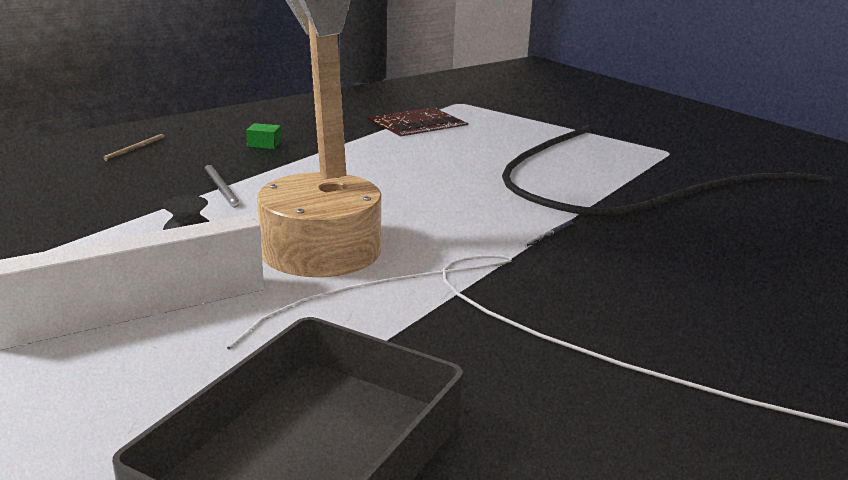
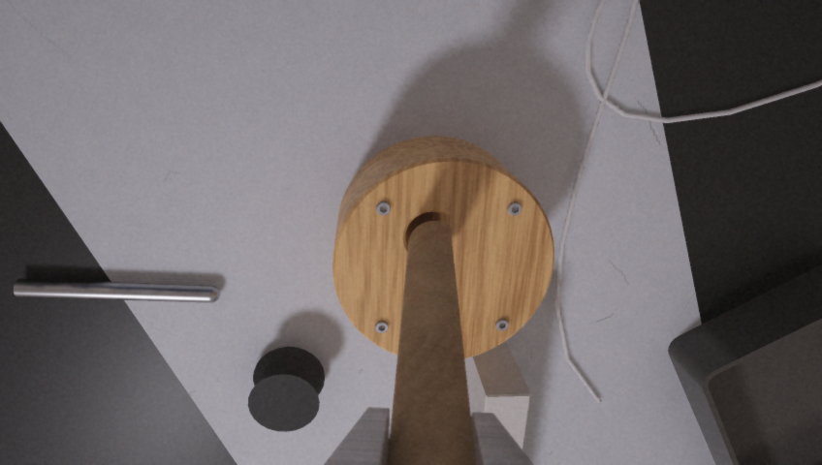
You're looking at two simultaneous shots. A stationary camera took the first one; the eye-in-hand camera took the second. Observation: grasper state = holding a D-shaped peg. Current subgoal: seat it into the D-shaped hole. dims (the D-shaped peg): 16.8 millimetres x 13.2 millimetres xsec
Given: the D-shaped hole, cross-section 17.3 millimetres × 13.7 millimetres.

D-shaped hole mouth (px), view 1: [333, 187]
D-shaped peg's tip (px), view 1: [333, 175]
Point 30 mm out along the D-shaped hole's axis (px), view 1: [332, 143]
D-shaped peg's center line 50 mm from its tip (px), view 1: [327, 98]
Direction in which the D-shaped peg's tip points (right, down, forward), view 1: [0.03, 0.94, 0.33]
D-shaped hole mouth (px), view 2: [431, 236]
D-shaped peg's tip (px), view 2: [434, 245]
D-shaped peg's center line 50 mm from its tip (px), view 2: [436, 326]
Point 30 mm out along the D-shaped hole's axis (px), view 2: [444, 275]
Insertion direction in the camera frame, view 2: [-0.09, -0.36, 0.93]
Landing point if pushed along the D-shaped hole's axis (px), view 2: [431, 236]
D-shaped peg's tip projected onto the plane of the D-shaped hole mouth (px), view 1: [333, 187]
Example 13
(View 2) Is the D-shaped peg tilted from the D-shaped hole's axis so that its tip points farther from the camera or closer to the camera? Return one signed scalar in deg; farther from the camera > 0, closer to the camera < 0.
2
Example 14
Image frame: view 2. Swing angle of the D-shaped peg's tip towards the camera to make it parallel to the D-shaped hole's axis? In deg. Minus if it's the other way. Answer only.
2
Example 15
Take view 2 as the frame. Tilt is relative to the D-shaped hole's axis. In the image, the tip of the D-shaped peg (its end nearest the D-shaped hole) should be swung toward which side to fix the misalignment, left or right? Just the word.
left
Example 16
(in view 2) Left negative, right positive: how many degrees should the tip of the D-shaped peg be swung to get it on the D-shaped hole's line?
-7°
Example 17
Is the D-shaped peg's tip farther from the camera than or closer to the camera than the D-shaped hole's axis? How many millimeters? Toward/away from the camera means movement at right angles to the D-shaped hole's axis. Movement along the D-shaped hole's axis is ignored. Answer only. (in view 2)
Closer, 0.2 mm
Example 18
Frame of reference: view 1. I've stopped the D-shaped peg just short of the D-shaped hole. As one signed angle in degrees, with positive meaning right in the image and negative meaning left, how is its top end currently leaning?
-3°
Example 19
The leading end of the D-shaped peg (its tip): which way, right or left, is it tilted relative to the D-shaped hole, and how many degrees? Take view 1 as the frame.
Right, 3°
